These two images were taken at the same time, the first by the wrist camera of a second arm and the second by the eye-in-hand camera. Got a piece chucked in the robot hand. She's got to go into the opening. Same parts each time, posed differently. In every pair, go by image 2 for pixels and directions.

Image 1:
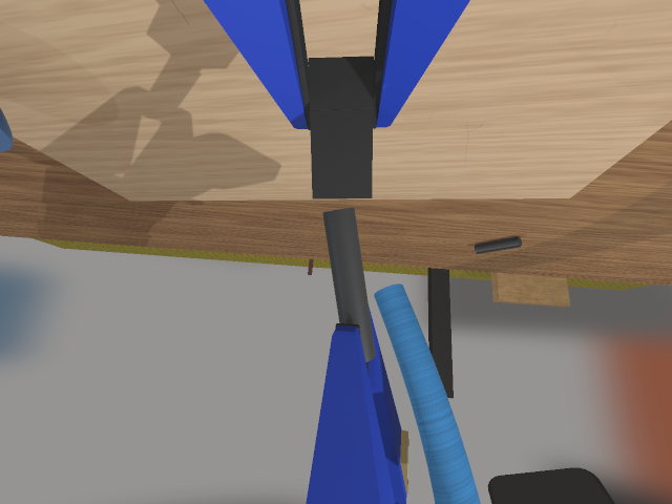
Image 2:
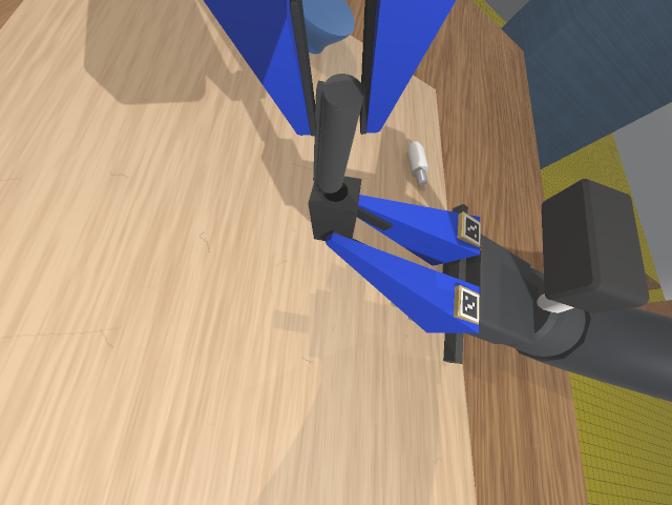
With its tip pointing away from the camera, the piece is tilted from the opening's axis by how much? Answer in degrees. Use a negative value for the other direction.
9
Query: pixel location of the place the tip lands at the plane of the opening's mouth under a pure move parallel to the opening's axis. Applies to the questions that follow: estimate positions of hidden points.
[330, 187]

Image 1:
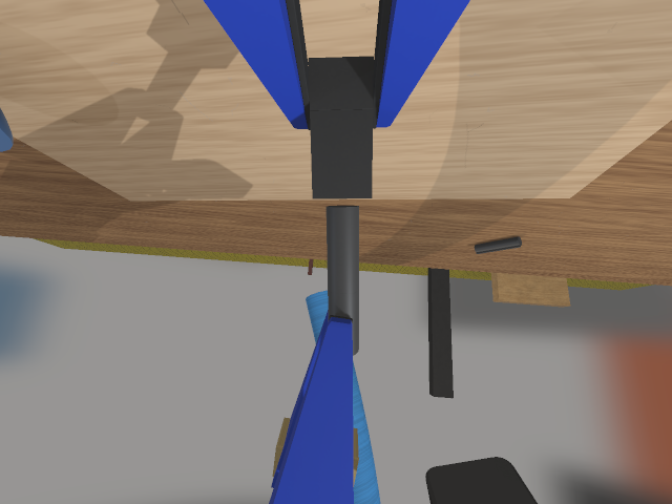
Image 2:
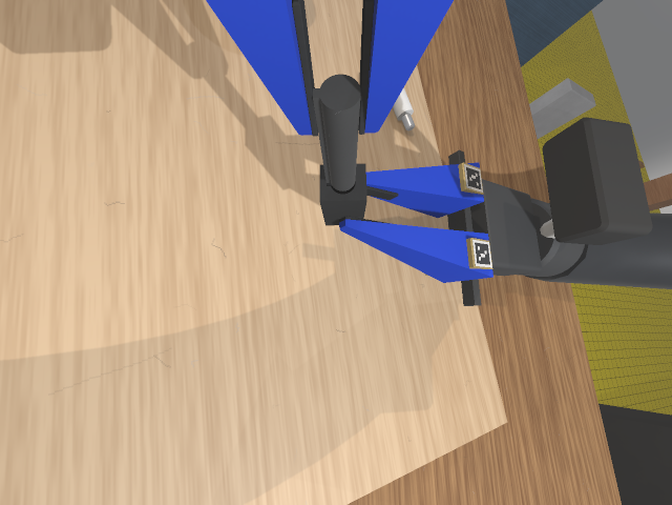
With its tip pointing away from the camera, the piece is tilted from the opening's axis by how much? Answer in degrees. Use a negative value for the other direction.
0
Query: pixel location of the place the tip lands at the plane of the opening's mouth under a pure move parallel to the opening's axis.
[342, 182]
